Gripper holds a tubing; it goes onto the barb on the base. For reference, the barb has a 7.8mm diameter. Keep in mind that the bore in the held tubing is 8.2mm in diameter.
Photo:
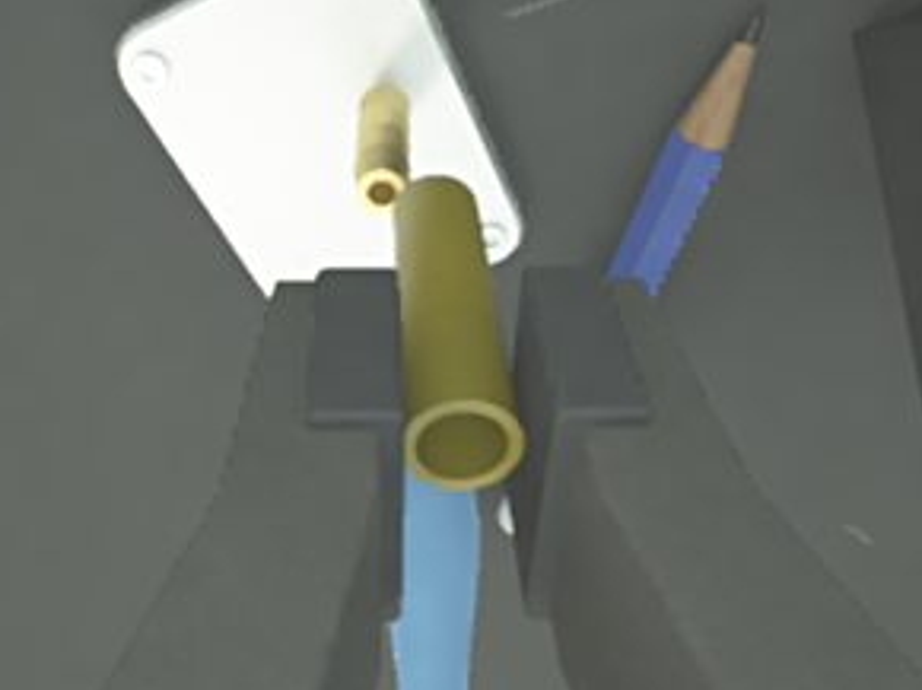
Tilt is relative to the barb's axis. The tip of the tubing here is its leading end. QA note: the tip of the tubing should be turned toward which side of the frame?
Right
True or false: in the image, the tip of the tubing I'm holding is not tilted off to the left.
False
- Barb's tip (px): [381, 193]
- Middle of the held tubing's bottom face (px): [435, 212]
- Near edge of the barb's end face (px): [380, 170]
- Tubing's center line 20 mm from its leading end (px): [446, 308]
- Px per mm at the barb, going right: 8.0
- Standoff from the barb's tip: 5 mm
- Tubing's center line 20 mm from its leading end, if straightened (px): [440, 308]
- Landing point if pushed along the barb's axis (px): [434, 191]
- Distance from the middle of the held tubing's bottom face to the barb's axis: 7 mm
